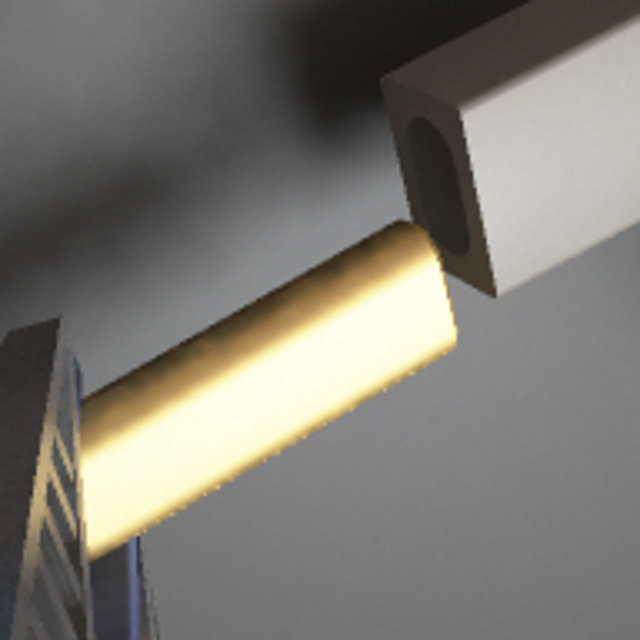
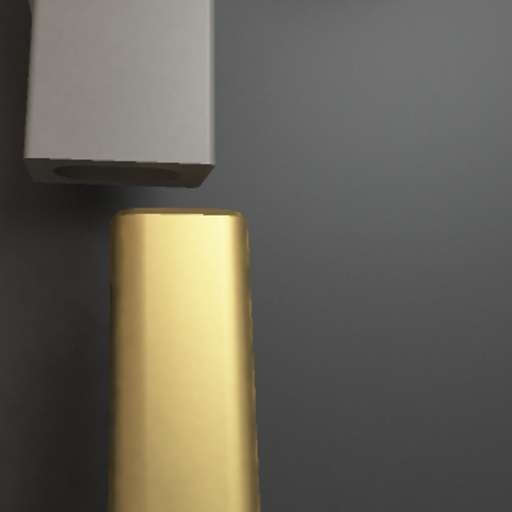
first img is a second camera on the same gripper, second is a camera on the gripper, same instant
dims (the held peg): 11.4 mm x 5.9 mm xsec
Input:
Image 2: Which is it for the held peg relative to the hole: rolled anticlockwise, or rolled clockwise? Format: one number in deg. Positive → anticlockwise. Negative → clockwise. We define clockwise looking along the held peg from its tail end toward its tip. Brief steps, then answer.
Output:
Across its tip, its midline runs from x=118, y=212 to x=238, y=214
Matched to the hole, that would run from x=118, y=212 to x=238, y=214
So it's rolled about 0°
Answer: 0

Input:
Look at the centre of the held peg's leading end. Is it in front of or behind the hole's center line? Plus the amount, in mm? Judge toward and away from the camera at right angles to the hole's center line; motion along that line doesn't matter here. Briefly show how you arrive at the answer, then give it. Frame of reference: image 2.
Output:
Image 2: tip at x=178, y=213, hole at x=116, y=174
Image 1: tip at x=430, y=282, hole at x=438, y=188
Let g be the gap along the axis, d the offset away from image 2's camera, and s the offset to the right in image 2
s ≈ 5.4 mm
In image 2 it looks 3.2 mm out along the axis: 0.98 g + 0.21 d - 0.01 s = 3.2
In image 1 it looks 6.0 mm across the axis (down is positive): -0.44 d + 0.9 s = 6.0
Solving: g = 3.9 mm, d = -2.6 mm
Answer: 2.6 mm in front
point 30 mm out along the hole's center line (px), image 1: x=88, y=370
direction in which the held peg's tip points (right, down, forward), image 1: [0.86, -0.49, 0.14]
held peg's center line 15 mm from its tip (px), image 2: x=181, y=401
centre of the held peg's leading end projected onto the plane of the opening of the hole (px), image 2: x=178, y=169
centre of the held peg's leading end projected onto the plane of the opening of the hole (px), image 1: x=473, y=259
